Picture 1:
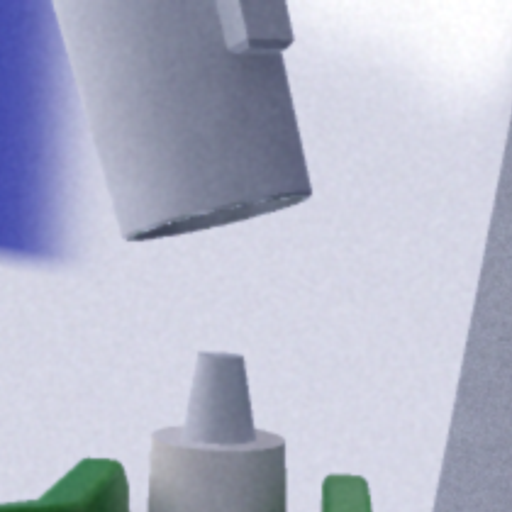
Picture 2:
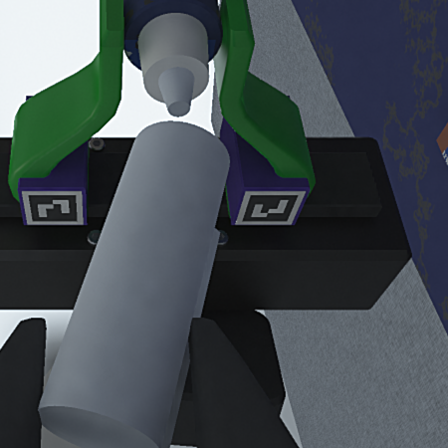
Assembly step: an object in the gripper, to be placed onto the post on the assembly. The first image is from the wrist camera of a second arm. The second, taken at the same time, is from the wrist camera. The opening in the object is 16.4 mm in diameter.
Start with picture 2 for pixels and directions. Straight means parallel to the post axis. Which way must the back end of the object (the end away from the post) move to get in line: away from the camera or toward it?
Away from the camera

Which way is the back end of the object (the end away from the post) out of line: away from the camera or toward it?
Toward it

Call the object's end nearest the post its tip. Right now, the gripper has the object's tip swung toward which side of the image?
Right
